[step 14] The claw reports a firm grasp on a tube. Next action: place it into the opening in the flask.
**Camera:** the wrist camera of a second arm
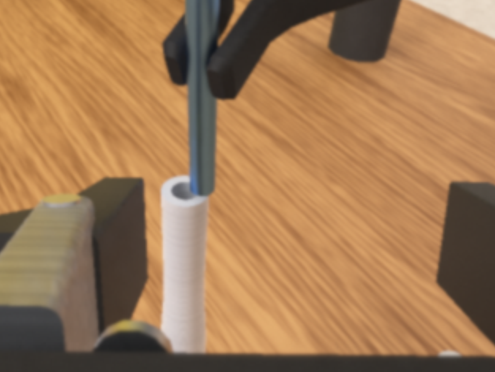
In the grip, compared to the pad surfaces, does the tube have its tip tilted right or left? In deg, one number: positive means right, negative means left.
0

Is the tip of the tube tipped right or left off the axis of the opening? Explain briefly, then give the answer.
Tip at (202, 187)
30 mm back along its center line: (202, 73)
If it were straight, that would be at (207, 68)
The difference has a component of 4.9 px left
At about 5.14 px/mm, that's 4.9 / 5.14 = 1.0 mm
Its top leans asin(1.0 / 30) = 2° that way, so its tip points right
Answer: Right

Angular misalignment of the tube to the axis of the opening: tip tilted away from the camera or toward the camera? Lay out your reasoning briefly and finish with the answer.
Tip at (202, 187)
30 mm back along its center line: (202, 73)
If it were straight, that would be at (207, 68)
The difference has a component of 4.2 px toward the camera
At about 2.4 px/mm, that's 4.2 / 2.4 = 1.8 mm
Its top leans asin(1.8 / 30) = 3° that way, so its tip points away from the camera
Answer: Away
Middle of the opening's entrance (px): (185, 190)
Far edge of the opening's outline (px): (185, 181)
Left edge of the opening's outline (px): (170, 190)
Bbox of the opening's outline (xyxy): [170, 181, 199, 200]
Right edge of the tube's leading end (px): (215, 187)
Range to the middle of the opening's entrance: 12.4 cm
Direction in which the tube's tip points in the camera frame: [-0.05, 0.69, 0.72]
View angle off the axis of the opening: 50 degrees
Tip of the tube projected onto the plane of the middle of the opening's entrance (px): (202, 194)
